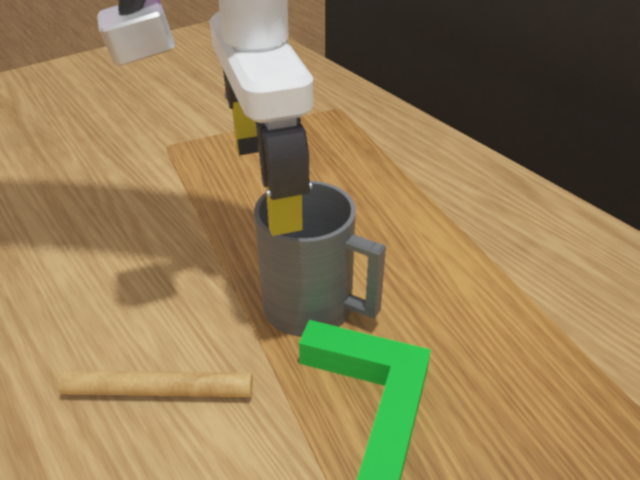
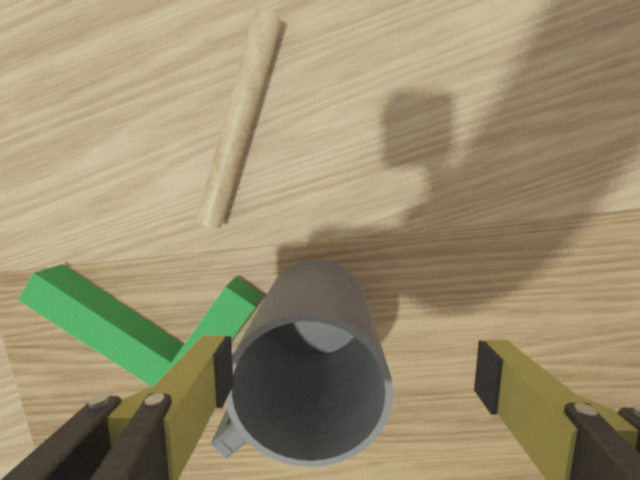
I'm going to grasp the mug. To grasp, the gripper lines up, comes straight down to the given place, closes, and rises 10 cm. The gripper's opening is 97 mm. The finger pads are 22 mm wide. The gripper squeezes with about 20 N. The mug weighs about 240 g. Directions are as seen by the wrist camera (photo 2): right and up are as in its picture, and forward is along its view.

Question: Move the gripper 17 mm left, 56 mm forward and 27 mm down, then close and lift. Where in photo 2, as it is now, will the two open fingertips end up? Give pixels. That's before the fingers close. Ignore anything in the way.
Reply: [229, 371] and [398, 374]

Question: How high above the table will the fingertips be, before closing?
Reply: 67 mm

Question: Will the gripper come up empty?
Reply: No
